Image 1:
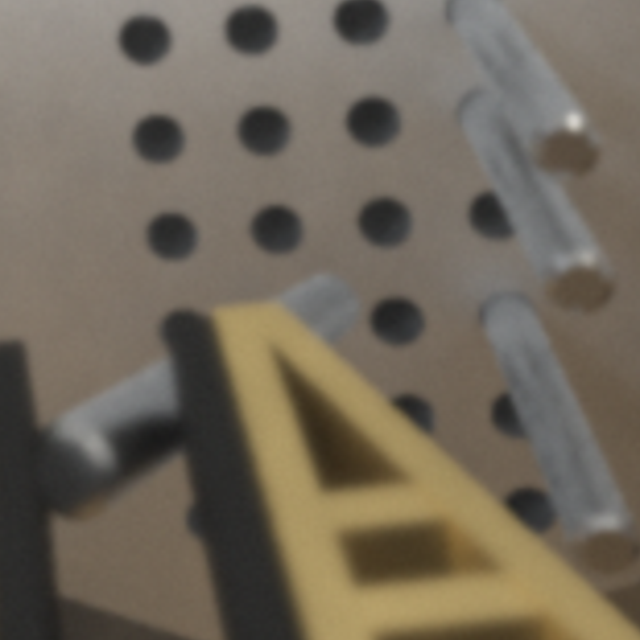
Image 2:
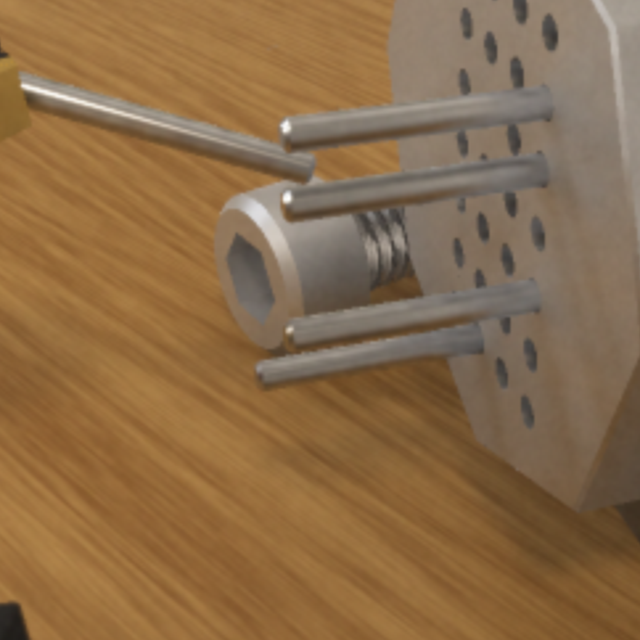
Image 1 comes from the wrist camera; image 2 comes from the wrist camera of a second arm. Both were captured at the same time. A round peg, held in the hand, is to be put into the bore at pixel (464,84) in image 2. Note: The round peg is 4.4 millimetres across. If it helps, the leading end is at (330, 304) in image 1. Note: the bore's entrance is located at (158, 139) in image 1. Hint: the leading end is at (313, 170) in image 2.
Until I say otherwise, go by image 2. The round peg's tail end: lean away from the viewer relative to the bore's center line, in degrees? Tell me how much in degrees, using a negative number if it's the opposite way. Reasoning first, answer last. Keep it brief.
If it were straight, the round peg would be seen about 77° from end-on
It's seen about 84° from end-on
Its tail end leans 84 - 77 = 7° away from the viewer, so its leading end points toward the viewer
So: 7
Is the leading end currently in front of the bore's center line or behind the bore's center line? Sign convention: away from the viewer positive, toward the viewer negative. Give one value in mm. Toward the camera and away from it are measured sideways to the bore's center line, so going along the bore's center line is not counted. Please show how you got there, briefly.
Image 2: leading end at (313, 170), bore at (464, 84)
Image 1: leading end at (330, 304), bore at (158, 139)
Let g be the gap along the axis, d the offset away from image 2's camera, and s the offset downward in image 2
s ≈ 9.2 mm
In image 2 it looks 21.4 mm out along the axis: 0.94 g + 0.33 d - 0.01 s = 21.4
In image 1 it looks 13.0 mm across the axis (right is positive): -0.8 d + 0.6 s = 13.0
Solving: g = 26.1 mm, d = -9.4 mm
So: -9.4
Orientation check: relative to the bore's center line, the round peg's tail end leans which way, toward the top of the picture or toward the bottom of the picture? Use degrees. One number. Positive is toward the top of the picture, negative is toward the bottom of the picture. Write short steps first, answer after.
Leading end at (313, 170)
30 mm back along its center line: (92, 109)
If it were straight, that would be at (84, 201)
The difference has a component of 90.6 px toward the top of the picture
At about 7.78 px/mm, that's 90.6 / 7.78 = 11.6 mm
Its tail end leans asin(11.6 / 30) = 23° that way, so its leading end points toward the bottom of the picture
So: 23
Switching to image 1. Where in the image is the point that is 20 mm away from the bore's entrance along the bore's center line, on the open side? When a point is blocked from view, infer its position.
(153, 229)
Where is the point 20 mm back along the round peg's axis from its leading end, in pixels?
(251, 354)
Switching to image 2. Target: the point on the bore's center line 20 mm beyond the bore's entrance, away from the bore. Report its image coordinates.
(331, 100)
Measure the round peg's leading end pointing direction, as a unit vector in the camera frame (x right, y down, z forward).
[0.95, 0.28, 0.14]
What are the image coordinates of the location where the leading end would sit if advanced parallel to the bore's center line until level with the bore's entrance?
(494, 146)
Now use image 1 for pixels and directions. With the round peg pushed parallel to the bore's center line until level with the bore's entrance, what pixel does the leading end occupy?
(305, 171)
